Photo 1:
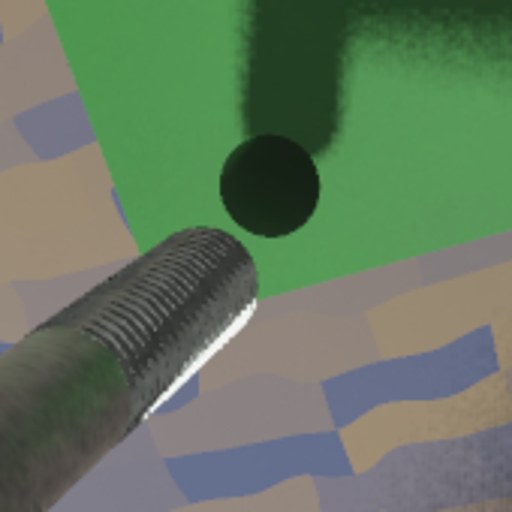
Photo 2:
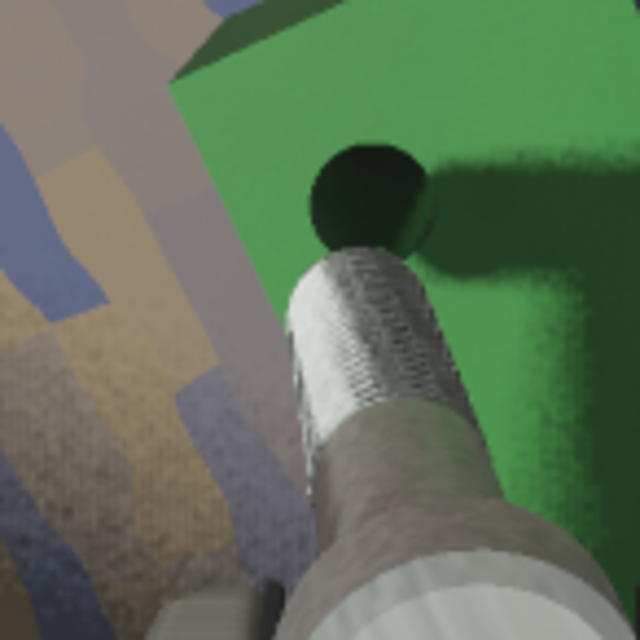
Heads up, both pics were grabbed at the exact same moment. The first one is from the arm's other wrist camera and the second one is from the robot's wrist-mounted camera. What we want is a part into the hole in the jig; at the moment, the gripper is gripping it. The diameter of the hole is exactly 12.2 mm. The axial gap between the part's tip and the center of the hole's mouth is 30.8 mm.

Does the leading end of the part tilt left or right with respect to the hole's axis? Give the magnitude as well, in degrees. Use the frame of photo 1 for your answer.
1 degree left
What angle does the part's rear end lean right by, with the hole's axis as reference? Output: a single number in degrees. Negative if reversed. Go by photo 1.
+1
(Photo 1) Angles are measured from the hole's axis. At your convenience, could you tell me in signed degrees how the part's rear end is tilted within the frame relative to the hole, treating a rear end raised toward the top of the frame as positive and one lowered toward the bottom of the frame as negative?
+7°
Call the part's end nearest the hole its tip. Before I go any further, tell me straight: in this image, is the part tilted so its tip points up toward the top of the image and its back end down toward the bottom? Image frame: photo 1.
No
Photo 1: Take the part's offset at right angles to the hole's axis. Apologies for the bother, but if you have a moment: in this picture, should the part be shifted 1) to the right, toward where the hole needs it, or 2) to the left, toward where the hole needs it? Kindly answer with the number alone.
2
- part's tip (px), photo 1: (204, 282)
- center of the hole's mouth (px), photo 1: (269, 187)
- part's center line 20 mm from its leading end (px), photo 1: (139, 335)
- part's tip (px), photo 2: (358, 315)
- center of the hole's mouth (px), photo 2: (372, 205)
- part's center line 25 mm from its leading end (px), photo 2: (384, 415)
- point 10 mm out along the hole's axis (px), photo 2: (368, 229)
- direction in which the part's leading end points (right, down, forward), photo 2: [-0.12, -0.12, 0.99]
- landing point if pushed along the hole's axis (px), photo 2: (373, 230)
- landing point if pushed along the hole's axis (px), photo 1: (288, 189)
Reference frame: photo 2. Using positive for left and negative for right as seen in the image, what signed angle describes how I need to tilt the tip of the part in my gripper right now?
-7°
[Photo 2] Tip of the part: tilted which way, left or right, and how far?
7° to the left
